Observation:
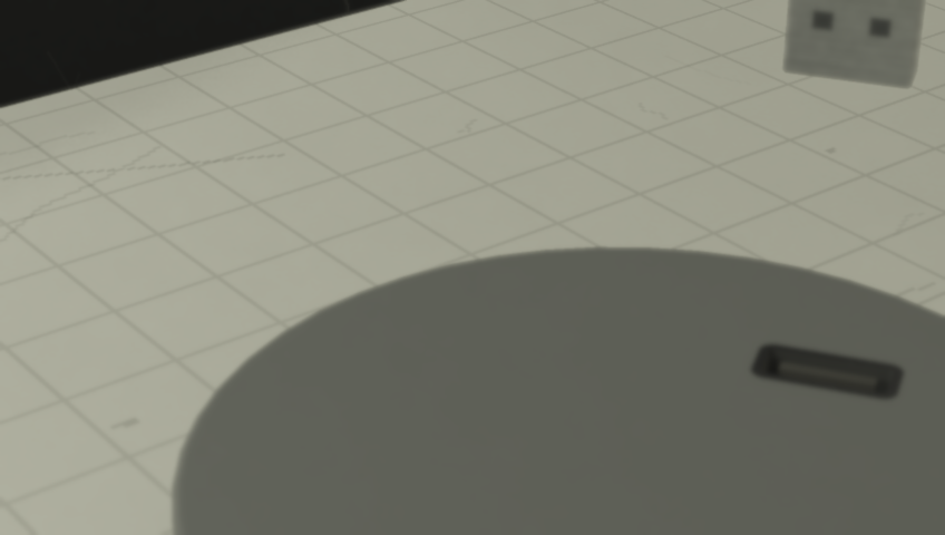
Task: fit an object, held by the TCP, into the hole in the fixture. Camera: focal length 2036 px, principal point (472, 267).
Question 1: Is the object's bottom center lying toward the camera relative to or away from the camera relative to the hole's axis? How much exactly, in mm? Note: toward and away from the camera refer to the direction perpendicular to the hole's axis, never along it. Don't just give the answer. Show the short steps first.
Bottom at (849, 72), hole at (827, 371)
Gap along the axis ≈ 29.7 mm
Pushed straight in, it lands at (821, 344)
Its miss has a component of 26.2 px away from the camera
Scale that way ≈ 5.04 px/mm
Offset = 26.2 / 5.04 = 5.2 mm
So: 5.2 mm away

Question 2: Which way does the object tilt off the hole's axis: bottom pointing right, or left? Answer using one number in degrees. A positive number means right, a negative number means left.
0
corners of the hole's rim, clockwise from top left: (769, 348), (894, 369), (886, 394), (759, 372)
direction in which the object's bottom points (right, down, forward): [-0.01, 0.88, 0.47]
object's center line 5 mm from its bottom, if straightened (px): (854, 22)
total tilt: 0 degrees
